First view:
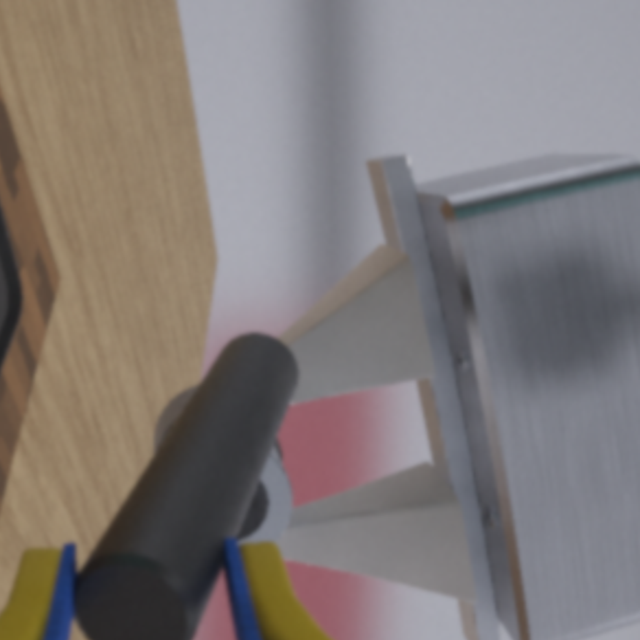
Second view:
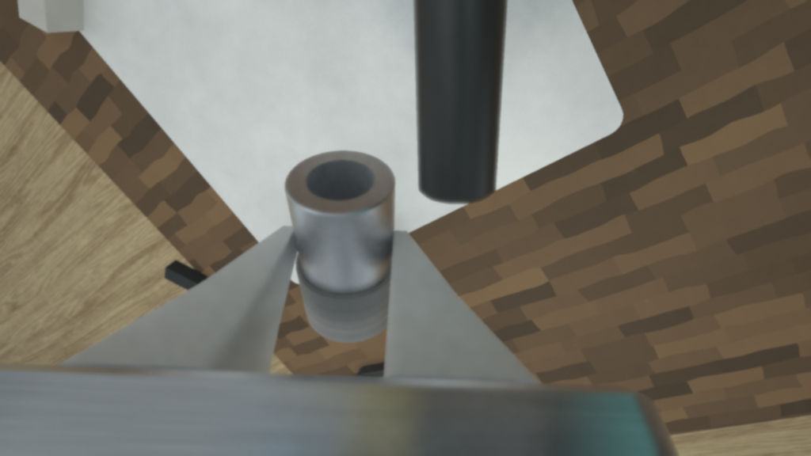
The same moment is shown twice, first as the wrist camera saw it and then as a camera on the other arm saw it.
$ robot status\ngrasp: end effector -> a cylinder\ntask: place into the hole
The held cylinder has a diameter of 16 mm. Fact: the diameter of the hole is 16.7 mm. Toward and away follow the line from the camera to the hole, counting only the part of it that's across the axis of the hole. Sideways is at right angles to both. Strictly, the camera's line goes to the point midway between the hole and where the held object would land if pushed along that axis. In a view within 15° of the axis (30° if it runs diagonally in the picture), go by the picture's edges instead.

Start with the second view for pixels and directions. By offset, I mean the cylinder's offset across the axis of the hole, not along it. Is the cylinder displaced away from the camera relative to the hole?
No
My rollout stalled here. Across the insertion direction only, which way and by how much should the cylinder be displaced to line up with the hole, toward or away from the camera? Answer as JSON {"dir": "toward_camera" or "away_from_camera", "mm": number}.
{"dir": "away_from_camera", "mm": 12.7}
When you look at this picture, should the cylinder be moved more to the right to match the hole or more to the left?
left
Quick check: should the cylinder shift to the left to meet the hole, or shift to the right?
It should shift to the left.
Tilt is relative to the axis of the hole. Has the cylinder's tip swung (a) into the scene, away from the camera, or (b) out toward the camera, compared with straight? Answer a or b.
b
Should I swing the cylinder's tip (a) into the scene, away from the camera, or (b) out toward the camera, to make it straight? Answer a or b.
a
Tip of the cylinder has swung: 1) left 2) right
2
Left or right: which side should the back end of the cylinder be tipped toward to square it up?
Right
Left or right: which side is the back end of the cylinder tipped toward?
Left
